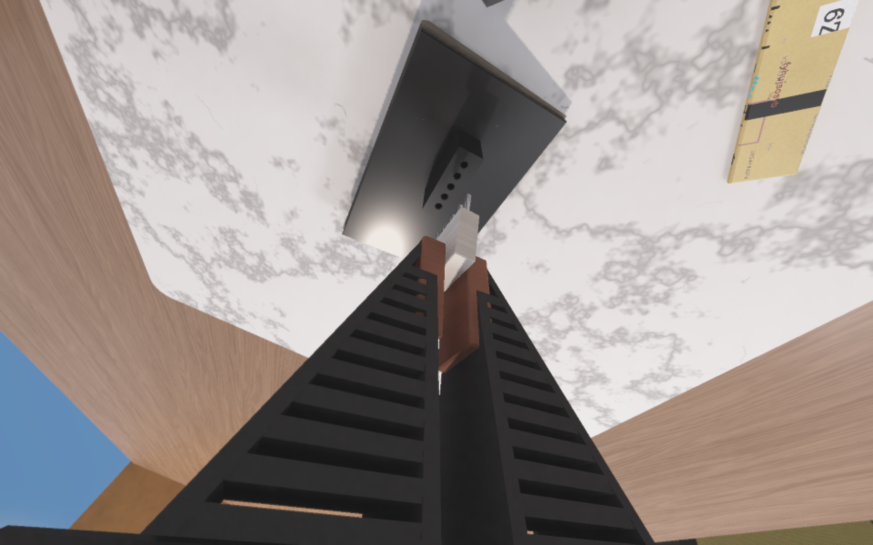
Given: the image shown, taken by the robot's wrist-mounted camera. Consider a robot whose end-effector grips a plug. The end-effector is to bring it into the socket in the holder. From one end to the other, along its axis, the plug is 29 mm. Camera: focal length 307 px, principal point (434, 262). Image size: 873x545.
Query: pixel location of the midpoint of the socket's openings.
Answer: (450, 186)

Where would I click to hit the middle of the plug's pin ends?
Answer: (452, 216)

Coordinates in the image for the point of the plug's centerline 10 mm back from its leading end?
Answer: (449, 236)

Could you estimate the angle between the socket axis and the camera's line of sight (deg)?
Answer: 30

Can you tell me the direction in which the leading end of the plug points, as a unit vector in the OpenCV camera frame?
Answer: [0.15, -0.75, 0.65]

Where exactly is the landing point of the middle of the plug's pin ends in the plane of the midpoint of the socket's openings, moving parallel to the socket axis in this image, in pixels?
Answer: (452, 188)

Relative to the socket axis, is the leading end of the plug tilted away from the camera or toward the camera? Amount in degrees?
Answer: 5° toward

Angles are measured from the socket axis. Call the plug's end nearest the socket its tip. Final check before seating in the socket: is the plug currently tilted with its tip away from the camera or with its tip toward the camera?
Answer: It is tilted with its tip 5° toward the camera.

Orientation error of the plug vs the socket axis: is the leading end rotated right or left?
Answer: Right

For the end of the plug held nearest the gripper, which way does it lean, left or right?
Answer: left

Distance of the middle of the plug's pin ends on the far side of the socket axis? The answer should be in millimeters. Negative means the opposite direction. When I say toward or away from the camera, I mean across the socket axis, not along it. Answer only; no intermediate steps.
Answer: 1

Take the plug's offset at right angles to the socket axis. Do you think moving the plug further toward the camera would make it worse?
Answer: No
